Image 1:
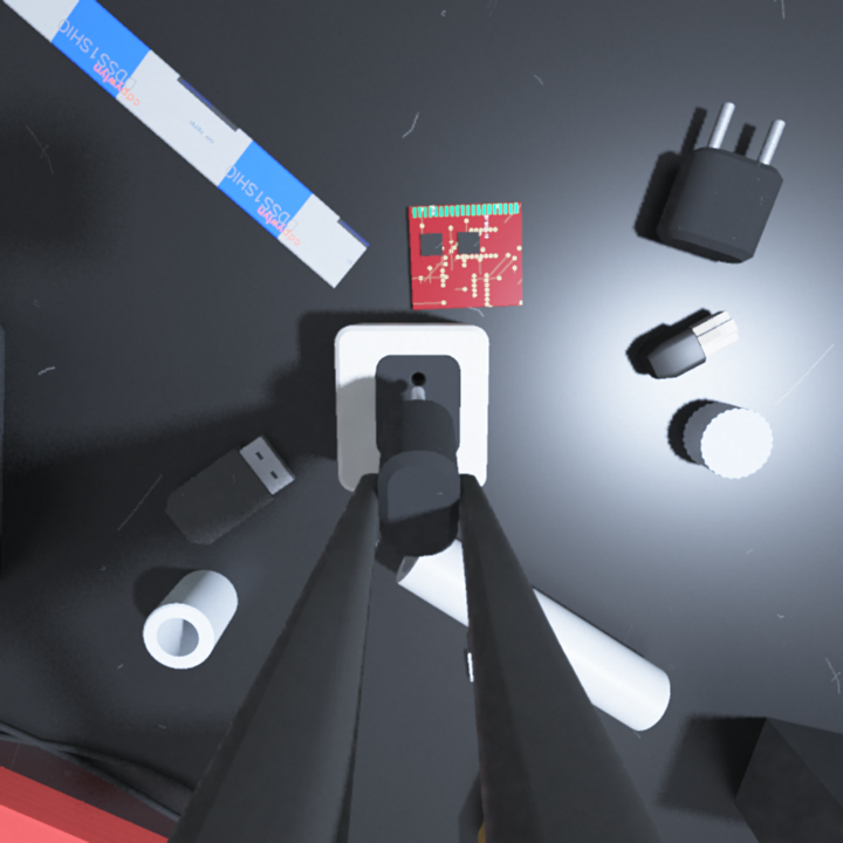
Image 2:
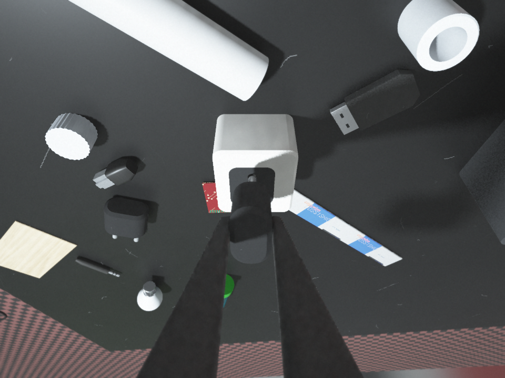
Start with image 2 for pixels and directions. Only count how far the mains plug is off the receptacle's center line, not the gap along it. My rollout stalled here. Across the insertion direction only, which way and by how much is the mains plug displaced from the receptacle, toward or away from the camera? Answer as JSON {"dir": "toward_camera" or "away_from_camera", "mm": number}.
{"dir": "toward_camera", "mm": 2.4}

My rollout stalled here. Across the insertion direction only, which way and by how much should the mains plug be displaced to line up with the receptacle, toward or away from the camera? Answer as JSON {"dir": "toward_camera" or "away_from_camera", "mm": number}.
{"dir": "away_from_camera", "mm": 2.4}

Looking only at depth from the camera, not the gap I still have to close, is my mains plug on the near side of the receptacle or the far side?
It's on the near side.

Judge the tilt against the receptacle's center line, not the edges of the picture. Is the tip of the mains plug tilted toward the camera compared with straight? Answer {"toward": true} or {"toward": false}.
{"toward": false}

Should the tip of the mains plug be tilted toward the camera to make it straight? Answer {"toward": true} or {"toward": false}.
{"toward": true}
